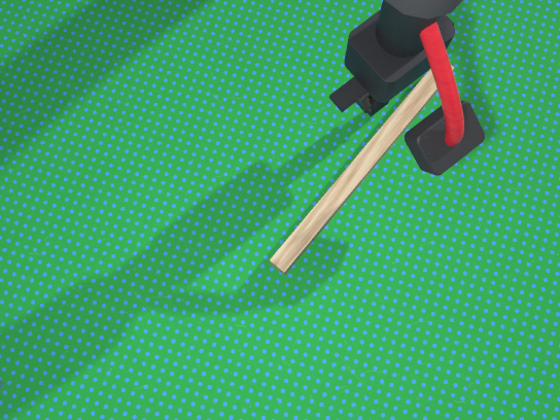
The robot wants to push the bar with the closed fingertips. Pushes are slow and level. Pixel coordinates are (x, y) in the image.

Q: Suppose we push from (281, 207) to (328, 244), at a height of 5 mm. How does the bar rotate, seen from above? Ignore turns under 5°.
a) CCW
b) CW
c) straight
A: a
